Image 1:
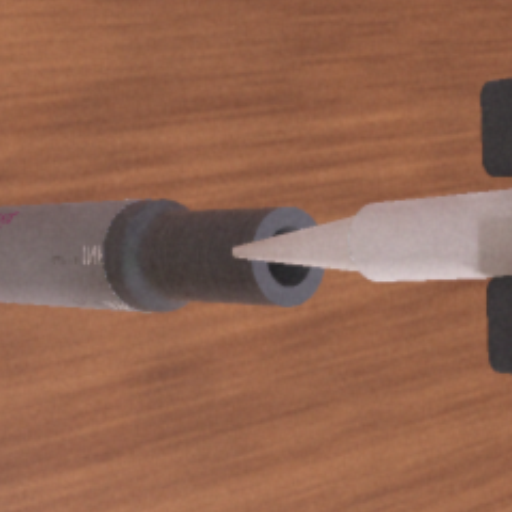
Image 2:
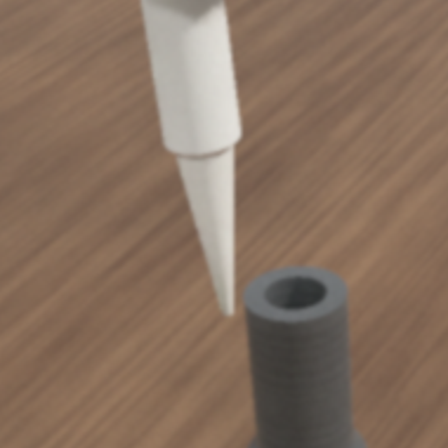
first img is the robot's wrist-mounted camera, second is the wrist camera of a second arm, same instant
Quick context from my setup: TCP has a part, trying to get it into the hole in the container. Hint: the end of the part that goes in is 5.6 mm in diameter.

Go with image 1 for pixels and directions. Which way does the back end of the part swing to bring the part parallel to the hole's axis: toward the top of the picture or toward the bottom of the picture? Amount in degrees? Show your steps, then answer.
Tip at [236, 252]
30 mm back along its center line: [472, 235]
If it were straight, that would be at [472, 253]
The difference has a component of 17.3 px toward the top of the picture
At about 11.6 px/mm, that's 17.3 / 11.6 = 1.5 mm
Its back end leans asin(1.5 / 30) = 3° that way, so its tip points toward the bottom of the picture
Answer: down, 3°

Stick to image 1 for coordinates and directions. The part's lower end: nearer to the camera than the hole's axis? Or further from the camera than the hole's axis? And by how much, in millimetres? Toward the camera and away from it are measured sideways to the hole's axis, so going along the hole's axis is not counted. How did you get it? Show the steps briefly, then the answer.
Image 1: tip at [236, 252], hole at [289, 256]
Image 2: tip at [227, 312], hole at [295, 292]
Let g be the gap along the axis, d the offset away from image 1's camera, and s the offset downward in image 1
s ≈ -0.5 mm
In image 1 it looks -5.5 mm out along the axis: 0.69 g + 0.72 d = -5.5
In image 2 it looks -7.0 mm across the axis (right is positive): 0.62 d + 0.78 s = -7.0
Solving: g = 3.2 mm, d = -10.7 mm
Answer: nearer, 10.7 mm

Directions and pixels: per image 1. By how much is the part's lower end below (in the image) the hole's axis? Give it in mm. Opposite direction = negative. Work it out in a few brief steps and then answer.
Tip at [236, 252], hole at [289, 256]
Gap along the axis ≈ 3.2 mm
Pushed straight in, it lands at [216, 251]
Its miss has a component of 4.2 px toward the top of the picture
Scale that way ≈ 9.07 px/mm
Offset = 4.2 / 9.07 = 0.5 mm
Answer: -0.5

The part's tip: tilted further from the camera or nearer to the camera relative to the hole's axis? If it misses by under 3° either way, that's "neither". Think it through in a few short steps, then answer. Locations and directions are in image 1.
Tip at [236, 252]
30 mm back along its center line: [472, 235]
If it were straight, that would be at [472, 253]
The difference has a component of 0.2 px nearer to the camera
At about 7.76 px/mm, that's 0.2 / 7.76 = 0.0 mm
Its back end leans asin(0.0 / 30) = 0° that way
Answer: neither
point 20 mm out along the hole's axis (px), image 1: [433, 257]
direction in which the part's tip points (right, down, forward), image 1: [-0.51, 0.07, 0.86]
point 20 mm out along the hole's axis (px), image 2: [283, 122]
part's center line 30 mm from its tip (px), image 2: [186, 29]
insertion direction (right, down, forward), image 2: [0.10, 0.80, 0.59]
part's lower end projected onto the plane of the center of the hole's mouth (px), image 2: [230, 338]

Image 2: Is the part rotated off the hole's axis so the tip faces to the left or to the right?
right

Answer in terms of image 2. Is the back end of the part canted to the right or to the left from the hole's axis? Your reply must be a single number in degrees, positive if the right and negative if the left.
-2
